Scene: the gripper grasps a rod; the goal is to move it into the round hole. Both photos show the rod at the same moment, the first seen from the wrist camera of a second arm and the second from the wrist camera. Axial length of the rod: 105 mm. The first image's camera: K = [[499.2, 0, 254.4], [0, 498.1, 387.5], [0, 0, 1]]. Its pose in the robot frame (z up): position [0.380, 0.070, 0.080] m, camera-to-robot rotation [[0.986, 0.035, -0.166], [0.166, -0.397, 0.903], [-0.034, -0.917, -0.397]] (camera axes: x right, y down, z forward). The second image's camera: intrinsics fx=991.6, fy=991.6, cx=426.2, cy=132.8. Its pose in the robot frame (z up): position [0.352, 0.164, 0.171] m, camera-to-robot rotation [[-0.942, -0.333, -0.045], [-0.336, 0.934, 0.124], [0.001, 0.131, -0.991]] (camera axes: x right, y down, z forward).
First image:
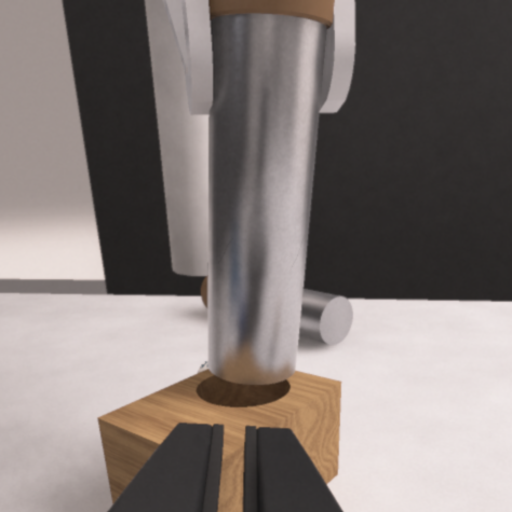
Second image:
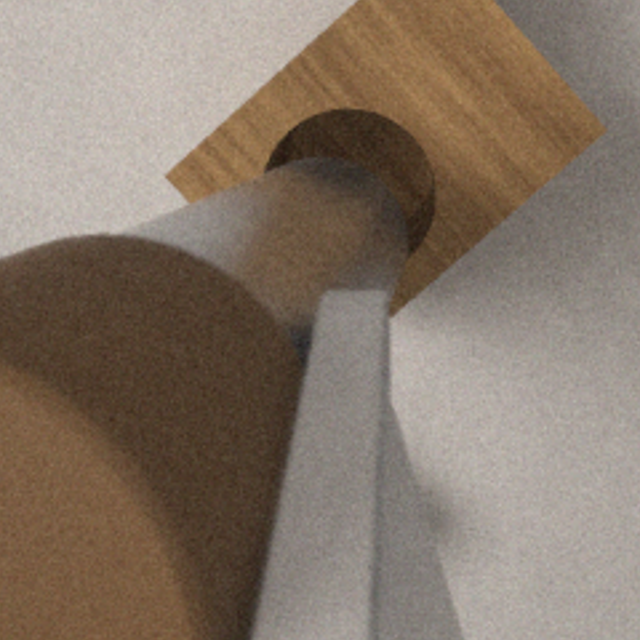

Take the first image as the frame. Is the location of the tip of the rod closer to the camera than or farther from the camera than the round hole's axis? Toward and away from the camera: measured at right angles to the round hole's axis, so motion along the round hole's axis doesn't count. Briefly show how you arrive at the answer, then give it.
Tip at [251, 365], round hole at [243, 387]
Gap along the axis ≈ 3.9 mm
Pushed straight in, it lands at [252, 377]
Its miss has a component of 9.0 px farther from the camera
Scale that way ≈ 1.36 px/mm
Offset = 9.0 / 1.36 = 6.6 mm
So: farther
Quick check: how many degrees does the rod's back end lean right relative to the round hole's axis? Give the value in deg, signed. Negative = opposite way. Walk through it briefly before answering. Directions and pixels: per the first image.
Tip at [251, 365]
50 mm back along its center line: [260, 176]
If it were straight, that would be at [244, 175]
The difference has a component of 16.1 px right
At about 4.1 px/mm, that's 16.1 / 4.1 = 3.9 mm
Its back end leans asin(3.9 / 50) = 4° that way, so its tip points left
So: +4
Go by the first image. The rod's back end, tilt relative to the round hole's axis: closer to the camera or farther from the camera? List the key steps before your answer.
If it were straight, the rod would be seen about 69° from end-on
It's seen about 66° from end-on
Its back end leans 69 - 66 = 3° closer to the camera, so its tip points farther from the camera
So: closer
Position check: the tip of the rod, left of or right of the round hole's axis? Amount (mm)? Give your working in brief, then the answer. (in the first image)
Tip at [251, 365], round hole at [243, 387]
Gap along the axis ≈ 3.9 mm
Pushed straight in, it lands at [252, 377]
Its miss has a component of 9.4 px right
Scale that way ≈ 3.53 px/mm
Offset = 9.4 / 3.53 = 2.7 mm
So: 2.7 mm right
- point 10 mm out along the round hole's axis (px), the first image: [241, 353]
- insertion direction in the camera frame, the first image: [0.03, 0.92, 0.40]
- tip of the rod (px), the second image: [322, 242]
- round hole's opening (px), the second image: [348, 195]
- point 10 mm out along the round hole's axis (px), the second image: [343, 209]
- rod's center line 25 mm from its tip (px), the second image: [286, 276]
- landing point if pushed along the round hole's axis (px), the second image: [325, 236]
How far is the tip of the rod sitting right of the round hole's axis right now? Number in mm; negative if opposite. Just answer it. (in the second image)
-3.6
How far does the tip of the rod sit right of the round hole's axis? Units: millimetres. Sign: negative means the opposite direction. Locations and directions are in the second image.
-3.6
